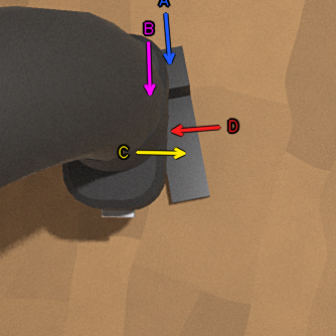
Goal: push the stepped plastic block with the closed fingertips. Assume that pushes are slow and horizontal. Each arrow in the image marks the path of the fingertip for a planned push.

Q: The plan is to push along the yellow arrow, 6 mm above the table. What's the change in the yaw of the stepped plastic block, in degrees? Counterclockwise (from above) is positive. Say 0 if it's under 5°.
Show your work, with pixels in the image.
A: The push goes from (137, 152) to (183, 153).
In the image, it goes mostly right.
The center of mass is at (174, 109).
The push's line passes below the center of mass.
Pushing right, below the center of mass, turns it counterclockwise.
Answer: 22
